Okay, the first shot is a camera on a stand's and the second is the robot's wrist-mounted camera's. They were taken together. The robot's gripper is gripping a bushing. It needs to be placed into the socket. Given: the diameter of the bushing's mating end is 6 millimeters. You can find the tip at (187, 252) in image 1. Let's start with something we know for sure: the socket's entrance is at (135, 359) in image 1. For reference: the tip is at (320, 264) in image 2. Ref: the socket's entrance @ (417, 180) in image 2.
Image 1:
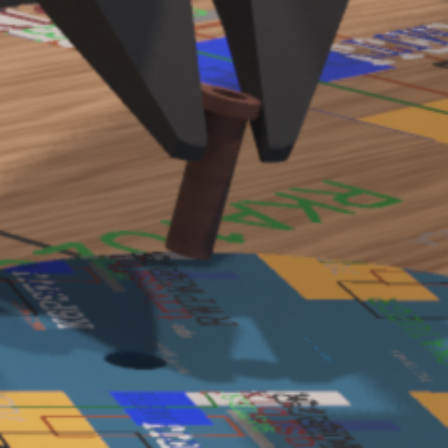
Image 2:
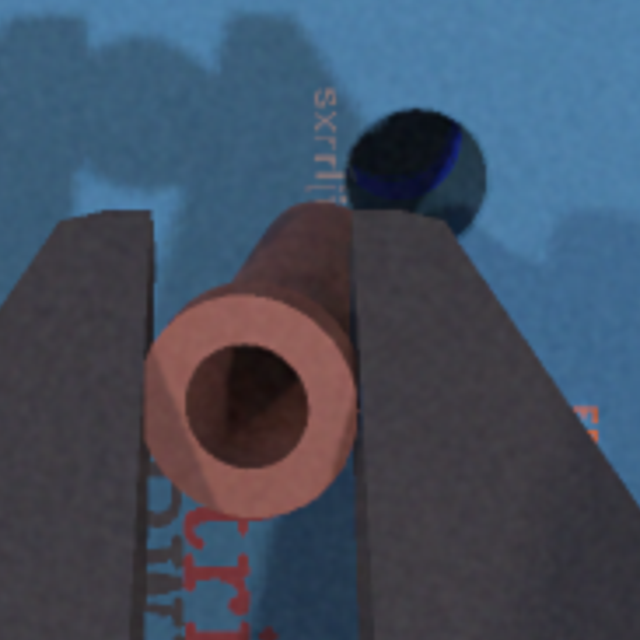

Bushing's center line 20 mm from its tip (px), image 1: (228, 99)
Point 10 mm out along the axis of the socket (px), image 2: (435, 221)
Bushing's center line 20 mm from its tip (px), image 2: (249, 401)
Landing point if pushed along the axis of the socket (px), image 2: (310, 200)
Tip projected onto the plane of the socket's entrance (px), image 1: (177, 357)
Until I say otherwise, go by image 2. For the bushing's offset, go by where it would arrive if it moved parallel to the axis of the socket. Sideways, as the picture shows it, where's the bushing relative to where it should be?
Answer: Too far left
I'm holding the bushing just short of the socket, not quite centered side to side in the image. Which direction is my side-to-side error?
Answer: Leftward.
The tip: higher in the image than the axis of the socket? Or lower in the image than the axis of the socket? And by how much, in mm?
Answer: Lower, 1.1 mm
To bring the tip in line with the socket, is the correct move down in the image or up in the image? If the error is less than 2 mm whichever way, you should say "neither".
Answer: neither
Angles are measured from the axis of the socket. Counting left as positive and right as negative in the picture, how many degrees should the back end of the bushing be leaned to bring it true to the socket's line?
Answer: -10°
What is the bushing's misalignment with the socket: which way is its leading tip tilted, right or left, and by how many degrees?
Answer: Right, 10 degrees
